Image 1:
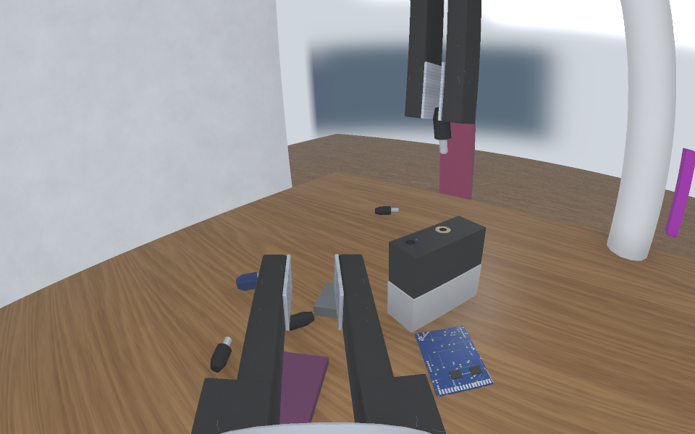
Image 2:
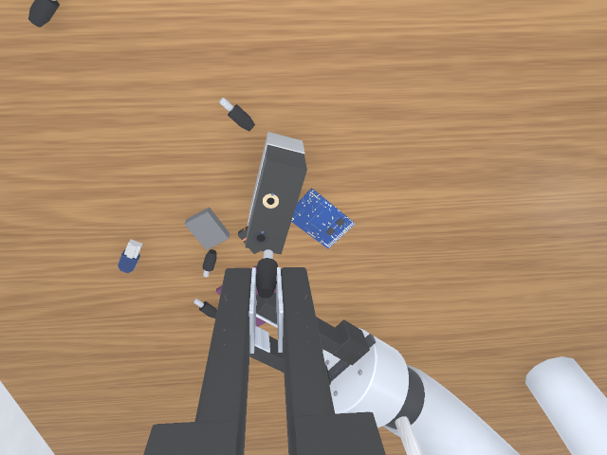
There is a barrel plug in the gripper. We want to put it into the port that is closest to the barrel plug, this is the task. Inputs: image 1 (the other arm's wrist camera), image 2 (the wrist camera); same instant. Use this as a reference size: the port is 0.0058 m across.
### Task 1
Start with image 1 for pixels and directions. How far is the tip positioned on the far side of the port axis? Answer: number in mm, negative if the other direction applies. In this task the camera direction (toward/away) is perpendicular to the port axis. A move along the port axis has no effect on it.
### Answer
-3
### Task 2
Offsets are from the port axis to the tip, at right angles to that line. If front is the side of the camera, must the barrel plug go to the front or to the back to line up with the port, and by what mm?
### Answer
To the back, 3 mm.
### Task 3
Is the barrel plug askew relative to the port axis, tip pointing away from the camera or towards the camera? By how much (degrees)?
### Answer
Away, 5°
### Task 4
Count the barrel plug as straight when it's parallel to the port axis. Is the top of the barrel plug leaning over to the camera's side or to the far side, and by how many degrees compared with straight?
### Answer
To the camera's side, 5 degrees.
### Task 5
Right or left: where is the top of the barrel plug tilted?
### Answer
left
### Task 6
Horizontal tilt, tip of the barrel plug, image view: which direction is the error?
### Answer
Right
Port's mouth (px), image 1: (442, 229)
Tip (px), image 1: (443, 153)
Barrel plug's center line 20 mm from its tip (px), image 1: (441, 124)
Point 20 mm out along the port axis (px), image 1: (444, 204)
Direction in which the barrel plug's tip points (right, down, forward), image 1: [0.16, 0.88, 0.45]
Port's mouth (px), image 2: (270, 201)
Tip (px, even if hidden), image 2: (268, 252)
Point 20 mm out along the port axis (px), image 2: (270, 214)
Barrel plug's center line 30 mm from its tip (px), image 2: (265, 291)
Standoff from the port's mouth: 59 mm
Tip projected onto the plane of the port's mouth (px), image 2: (270, 205)
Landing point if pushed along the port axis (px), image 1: (440, 230)
